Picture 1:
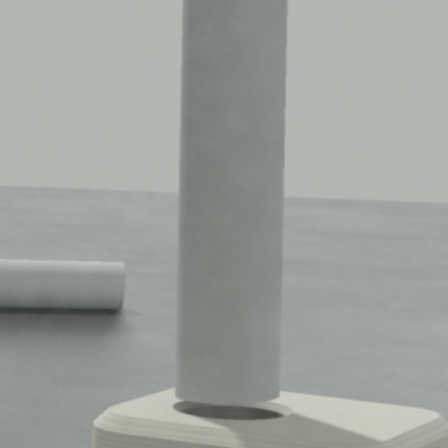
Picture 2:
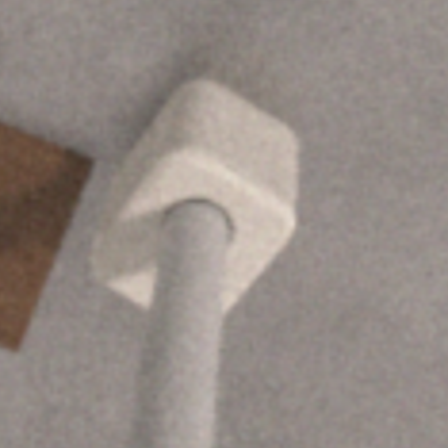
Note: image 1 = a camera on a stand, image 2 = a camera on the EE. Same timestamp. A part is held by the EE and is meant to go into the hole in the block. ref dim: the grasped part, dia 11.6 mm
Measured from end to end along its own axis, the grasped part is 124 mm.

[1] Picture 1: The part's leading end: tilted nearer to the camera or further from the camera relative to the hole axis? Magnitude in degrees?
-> 1 degree nearer

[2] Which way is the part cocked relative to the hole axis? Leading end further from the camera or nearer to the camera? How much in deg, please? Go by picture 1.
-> 1 degree nearer

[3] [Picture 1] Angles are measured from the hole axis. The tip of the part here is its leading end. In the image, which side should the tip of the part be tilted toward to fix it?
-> Left
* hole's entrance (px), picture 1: (233, 408)
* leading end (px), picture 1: (227, 395)
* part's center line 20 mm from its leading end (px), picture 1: (231, 215)
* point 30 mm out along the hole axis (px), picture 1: (248, 139)
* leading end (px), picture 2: (196, 229)
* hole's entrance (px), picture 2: (197, 228)
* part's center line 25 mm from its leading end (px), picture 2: (185, 313)
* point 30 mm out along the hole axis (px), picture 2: (180, 335)
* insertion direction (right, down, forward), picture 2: [0.00, -0.44, 0.90]
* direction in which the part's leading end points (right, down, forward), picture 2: [-0.03, -0.41, 0.91]
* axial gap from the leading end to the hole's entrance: 1.5 mm
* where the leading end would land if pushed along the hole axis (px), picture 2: (197, 225)
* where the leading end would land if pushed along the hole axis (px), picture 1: (226, 408)
